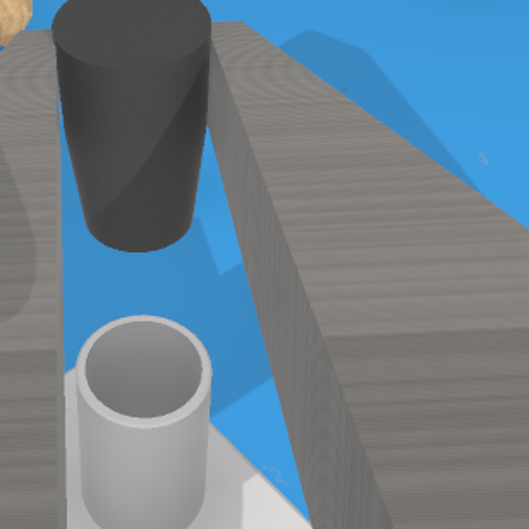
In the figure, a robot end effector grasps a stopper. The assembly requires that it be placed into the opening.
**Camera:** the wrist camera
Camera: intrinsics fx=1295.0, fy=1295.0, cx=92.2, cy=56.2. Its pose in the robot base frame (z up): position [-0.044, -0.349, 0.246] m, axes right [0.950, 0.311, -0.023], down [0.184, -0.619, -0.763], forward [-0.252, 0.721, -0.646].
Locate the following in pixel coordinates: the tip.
(138, 214)

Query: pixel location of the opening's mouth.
(143, 367)

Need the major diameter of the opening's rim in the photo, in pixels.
117 px

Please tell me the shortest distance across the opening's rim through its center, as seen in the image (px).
96 px

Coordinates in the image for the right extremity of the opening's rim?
(202, 368)

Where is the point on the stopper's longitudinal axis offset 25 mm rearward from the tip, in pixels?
(132, 49)

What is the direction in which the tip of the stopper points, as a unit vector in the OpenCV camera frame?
[0.05, 0.82, 0.57]

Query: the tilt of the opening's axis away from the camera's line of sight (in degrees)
36°

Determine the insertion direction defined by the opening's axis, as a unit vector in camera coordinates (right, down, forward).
[0.02, 0.76, 0.65]

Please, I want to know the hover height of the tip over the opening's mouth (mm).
39.8 mm

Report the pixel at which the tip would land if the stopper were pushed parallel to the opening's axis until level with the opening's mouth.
(138, 403)

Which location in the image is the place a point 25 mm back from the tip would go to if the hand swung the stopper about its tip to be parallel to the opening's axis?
(138, 62)

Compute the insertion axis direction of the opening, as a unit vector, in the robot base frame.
[0.00, 0.00, -1.00]

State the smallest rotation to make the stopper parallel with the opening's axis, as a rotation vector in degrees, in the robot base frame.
[5, 3, 0]

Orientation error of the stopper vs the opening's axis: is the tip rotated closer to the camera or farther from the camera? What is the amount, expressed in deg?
closer, 5°

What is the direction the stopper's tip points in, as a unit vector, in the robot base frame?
[0.05, -0.08, -1.00]

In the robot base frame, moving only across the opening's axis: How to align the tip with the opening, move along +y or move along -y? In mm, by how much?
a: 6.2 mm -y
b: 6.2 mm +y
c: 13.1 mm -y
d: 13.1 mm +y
b

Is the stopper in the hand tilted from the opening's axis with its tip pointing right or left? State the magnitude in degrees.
right, 2°

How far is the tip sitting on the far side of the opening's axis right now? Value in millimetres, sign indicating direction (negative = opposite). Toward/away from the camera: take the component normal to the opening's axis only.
-6.2

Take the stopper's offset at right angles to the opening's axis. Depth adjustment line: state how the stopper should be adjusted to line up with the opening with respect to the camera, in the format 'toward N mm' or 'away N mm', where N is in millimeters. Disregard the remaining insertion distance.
away 6.2 mm
